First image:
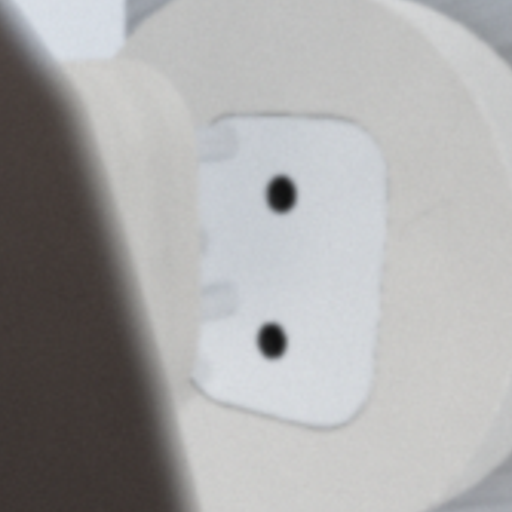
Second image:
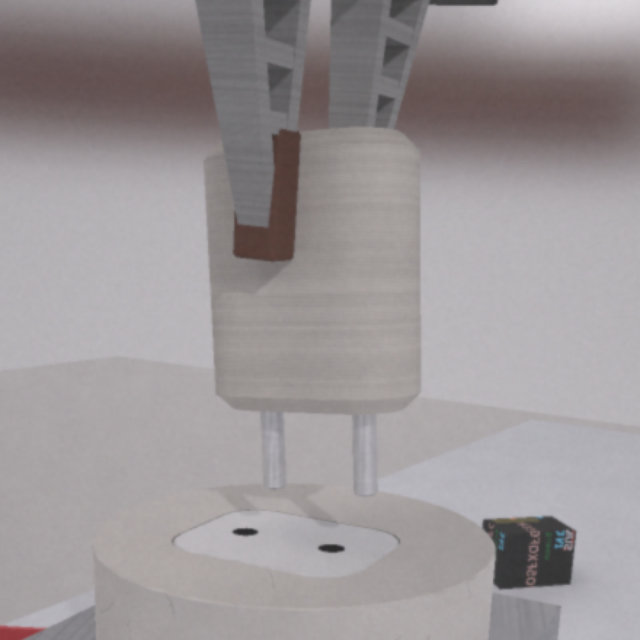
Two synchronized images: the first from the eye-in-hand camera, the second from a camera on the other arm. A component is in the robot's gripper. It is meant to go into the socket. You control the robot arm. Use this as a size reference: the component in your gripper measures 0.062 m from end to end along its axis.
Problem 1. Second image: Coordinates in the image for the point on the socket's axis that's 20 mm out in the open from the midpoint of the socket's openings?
(289, 438)
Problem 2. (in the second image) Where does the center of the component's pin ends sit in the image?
(319, 491)
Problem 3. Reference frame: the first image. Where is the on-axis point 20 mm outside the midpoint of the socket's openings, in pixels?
(179, 279)
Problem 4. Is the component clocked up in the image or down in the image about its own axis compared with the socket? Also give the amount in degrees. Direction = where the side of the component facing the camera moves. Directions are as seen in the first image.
Up, 1°
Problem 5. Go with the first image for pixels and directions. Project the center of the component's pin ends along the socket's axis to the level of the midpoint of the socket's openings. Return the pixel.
(278, 217)
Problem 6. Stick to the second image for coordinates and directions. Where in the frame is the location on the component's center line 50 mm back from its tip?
(311, 212)
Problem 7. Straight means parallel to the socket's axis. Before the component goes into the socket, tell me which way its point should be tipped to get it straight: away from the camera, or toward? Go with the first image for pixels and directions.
Away
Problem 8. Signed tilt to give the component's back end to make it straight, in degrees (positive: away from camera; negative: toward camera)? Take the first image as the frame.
-2°
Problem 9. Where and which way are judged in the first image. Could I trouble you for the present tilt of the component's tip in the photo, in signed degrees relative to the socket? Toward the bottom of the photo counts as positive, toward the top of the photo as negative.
-4°
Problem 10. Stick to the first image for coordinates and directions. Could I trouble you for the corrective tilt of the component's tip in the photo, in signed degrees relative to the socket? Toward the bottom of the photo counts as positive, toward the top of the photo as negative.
+4°
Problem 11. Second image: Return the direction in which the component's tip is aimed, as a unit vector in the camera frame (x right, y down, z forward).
[0.02, 0.97, 0.23]
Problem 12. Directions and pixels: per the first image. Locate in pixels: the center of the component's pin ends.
(229, 220)
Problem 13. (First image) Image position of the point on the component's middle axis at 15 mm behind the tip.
(145, 234)
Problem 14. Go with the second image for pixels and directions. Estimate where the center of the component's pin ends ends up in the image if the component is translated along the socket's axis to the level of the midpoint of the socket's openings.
(317, 545)
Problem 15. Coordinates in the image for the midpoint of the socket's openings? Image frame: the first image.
(277, 268)
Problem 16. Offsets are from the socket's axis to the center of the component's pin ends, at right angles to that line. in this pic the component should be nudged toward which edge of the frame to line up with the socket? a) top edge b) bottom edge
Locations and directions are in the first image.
b
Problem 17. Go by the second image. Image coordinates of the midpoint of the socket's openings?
(287, 539)
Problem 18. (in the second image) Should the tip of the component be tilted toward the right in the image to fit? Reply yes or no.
no
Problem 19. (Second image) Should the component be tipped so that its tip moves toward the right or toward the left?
Its tip should move toward the left.
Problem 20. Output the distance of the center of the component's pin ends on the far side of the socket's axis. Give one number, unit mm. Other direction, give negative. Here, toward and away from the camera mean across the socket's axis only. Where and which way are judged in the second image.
-2.9
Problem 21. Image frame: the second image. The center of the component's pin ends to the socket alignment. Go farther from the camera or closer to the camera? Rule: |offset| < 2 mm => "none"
Farther
